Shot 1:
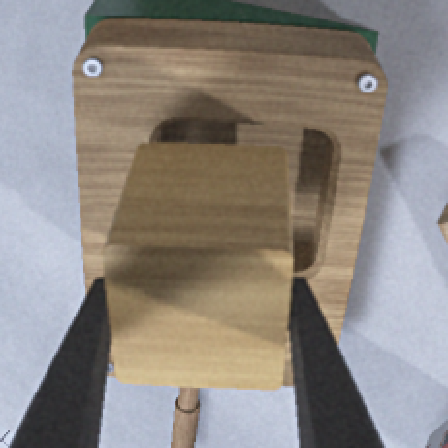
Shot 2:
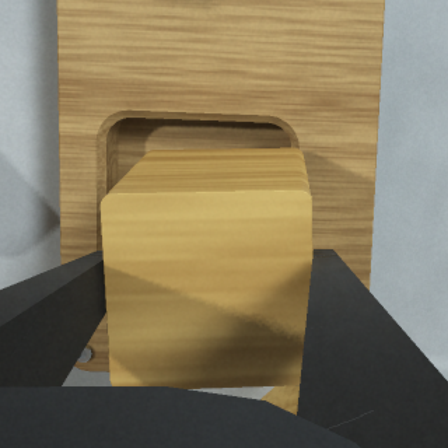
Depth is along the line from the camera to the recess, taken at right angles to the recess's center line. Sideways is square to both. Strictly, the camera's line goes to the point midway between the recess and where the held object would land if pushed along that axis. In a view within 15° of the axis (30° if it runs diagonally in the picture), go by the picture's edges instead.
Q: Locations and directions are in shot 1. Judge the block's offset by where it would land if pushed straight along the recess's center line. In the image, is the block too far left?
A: Yes
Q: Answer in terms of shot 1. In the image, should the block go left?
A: No
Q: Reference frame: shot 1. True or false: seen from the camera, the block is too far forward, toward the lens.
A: True
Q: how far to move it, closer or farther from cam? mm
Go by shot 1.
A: farther, 1.9 mm
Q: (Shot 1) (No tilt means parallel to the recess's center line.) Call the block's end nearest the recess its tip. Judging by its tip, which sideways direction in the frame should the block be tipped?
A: Left
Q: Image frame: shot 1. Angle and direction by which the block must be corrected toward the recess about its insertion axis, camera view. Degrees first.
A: 3° clockwise
